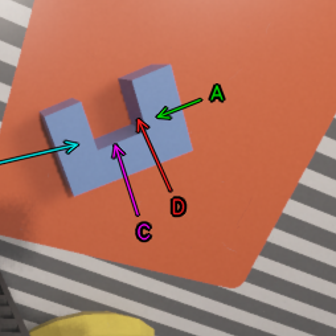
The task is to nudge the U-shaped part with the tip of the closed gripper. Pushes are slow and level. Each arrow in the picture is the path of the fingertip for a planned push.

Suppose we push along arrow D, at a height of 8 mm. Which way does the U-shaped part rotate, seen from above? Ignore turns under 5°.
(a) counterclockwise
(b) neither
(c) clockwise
a
